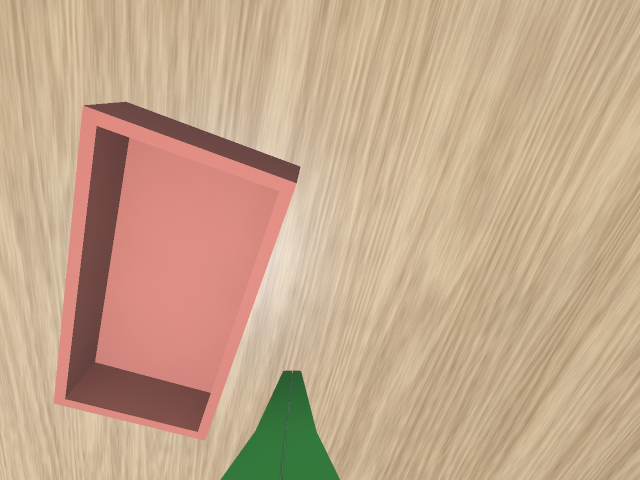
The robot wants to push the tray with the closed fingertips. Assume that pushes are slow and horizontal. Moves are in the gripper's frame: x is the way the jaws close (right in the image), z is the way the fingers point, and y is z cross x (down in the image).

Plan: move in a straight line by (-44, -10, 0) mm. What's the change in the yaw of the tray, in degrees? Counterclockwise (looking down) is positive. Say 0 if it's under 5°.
-19
